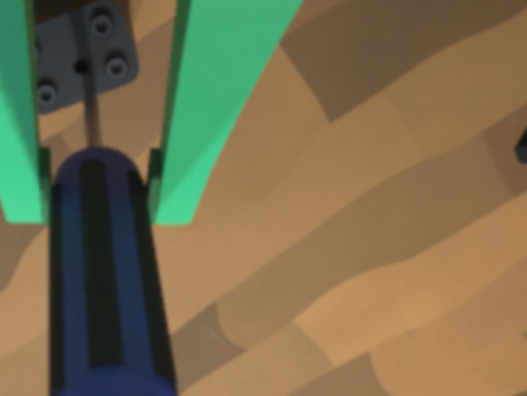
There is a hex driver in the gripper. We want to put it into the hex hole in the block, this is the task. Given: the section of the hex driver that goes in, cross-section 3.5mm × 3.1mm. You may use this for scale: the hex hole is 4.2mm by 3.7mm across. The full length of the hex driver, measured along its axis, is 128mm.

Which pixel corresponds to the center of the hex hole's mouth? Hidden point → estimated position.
[81, 67]
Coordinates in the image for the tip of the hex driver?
[88, 79]
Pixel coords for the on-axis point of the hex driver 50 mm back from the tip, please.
[96, 175]
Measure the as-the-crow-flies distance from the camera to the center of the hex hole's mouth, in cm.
23.4 cm
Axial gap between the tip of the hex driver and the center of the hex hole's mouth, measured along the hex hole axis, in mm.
0.2 mm
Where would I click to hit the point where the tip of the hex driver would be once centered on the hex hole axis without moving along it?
[81, 67]
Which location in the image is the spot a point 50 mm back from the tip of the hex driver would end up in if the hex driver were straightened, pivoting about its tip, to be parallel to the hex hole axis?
[94, 175]
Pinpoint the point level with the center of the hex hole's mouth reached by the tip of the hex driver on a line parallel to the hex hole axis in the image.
[88, 79]
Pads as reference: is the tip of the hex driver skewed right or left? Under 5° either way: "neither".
neither
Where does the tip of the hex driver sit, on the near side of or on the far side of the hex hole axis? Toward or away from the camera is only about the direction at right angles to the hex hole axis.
far side
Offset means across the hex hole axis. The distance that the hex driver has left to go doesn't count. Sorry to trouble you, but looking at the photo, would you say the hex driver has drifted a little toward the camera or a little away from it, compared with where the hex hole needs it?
away
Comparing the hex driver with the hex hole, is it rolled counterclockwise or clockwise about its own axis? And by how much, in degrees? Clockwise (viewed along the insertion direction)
Hard to tell from this view: probably between 24° clockwise and 9° counterclockwise. A closer look or another angle would help.
